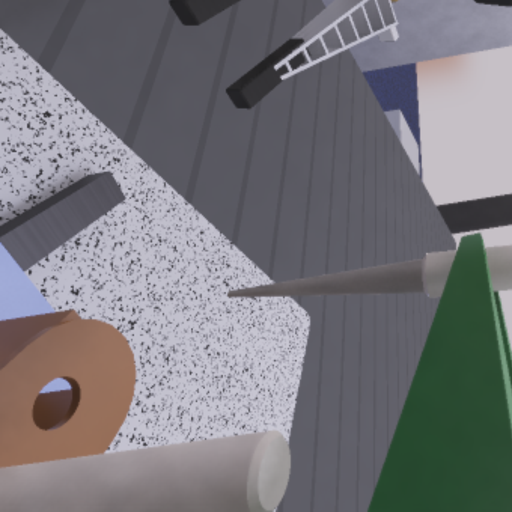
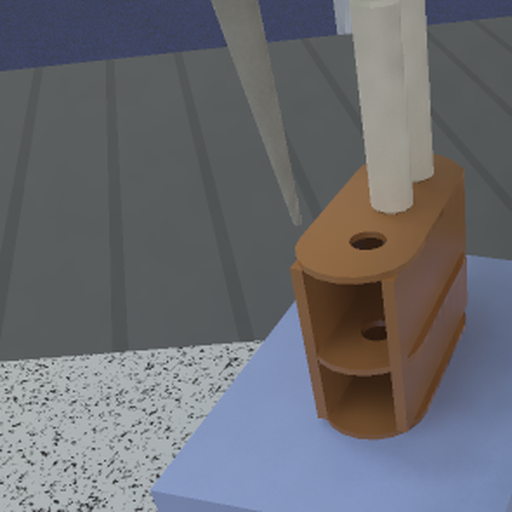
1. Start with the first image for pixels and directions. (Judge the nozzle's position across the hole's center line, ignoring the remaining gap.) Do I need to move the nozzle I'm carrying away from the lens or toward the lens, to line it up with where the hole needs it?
I need to move it toward the lens.
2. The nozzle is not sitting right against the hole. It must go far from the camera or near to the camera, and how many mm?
Near to the camera, by 22 mm.
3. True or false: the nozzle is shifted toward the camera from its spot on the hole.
False
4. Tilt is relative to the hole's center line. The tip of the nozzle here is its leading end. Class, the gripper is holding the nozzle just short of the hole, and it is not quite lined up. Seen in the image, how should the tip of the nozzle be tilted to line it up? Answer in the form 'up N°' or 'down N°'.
down 2.8°
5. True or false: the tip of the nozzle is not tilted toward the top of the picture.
False
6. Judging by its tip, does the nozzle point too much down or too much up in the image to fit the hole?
up
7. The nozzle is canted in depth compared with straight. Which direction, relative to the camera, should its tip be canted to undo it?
Away from the camera
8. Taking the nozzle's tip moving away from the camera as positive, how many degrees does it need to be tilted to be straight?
4.7°
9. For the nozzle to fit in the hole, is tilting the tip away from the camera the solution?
Yes
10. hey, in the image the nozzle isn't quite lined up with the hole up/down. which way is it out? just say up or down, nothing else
up
